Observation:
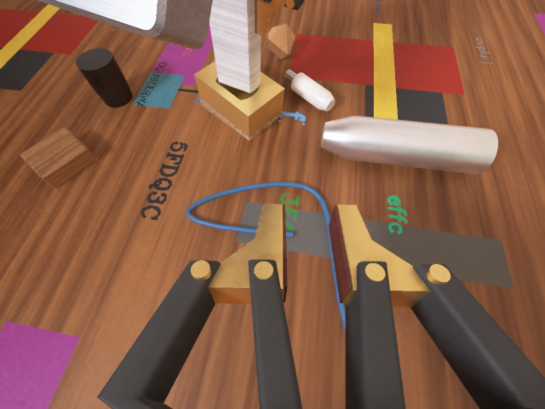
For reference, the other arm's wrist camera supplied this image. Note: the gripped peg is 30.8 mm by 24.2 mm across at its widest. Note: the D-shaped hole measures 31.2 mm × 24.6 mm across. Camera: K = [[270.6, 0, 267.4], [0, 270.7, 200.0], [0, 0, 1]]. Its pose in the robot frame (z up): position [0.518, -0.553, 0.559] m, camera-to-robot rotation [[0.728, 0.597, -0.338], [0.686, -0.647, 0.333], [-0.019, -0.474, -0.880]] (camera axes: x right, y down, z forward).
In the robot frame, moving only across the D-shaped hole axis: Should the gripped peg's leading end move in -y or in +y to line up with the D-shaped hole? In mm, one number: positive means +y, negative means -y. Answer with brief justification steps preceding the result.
Move right ≈ -1.9 mm, along [0.65, 0.76, -0.05]
Move away from the camera ≈ -1.6 mm, along [-0.75, 0.65, 0.06]
y: -1.9 × 0.76 + -1.6 × 0.65 = -2.5 mm
Answer: -2.5

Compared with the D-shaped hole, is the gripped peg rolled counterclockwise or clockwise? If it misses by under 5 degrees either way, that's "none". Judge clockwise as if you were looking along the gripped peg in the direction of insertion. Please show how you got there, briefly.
Across its leading end, its midline runs from (222, 75) to (256, 87)
Matched to the D-shaped hole, that would run from (226, 71) to (253, 90)
So it's rolled about 19° counterclockwise
Answer: Counterclockwise

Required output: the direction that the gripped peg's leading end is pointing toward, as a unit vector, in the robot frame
[-0.08, 0.00, -1.00]

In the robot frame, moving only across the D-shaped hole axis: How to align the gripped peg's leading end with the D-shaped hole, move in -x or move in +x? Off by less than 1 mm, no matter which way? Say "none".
none

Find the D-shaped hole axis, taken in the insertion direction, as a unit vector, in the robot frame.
[-0.08, 0.00, -1.00]

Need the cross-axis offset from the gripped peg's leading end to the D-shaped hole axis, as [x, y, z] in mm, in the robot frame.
[0.0, -2.5, 0.0]

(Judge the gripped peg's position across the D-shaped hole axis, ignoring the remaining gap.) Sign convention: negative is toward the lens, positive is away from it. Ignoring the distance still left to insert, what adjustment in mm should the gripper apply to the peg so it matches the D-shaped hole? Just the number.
-1.6

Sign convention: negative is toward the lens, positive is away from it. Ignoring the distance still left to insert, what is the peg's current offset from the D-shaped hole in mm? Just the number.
1.6
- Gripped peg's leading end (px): (239, 81)
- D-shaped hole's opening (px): (237, 84)
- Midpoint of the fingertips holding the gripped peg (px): (235, 20)
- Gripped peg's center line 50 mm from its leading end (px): (234, 9)
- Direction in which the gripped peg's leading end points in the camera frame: [-0.04, 0.43, 0.90]
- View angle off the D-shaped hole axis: 49 degrees
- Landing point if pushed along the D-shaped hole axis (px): (239, 82)
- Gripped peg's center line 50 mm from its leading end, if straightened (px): (234, 9)
